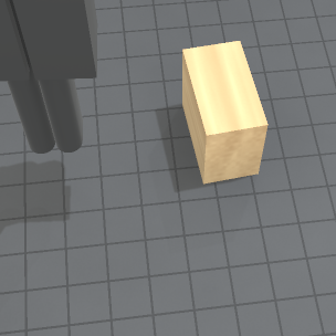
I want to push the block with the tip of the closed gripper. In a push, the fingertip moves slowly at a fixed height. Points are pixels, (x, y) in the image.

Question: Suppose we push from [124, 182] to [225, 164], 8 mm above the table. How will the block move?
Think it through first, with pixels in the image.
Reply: In the image, it goes mostly right.
The center of mass is at [221, 113]. Projected to the push's height, it's at [220, 128].
The push's line passes below the center of mass.
Pushing right, below the center of mass, turns it counterclockwise.
Answer: It slides, and turns counterclockwise by about 40° (seen from above).
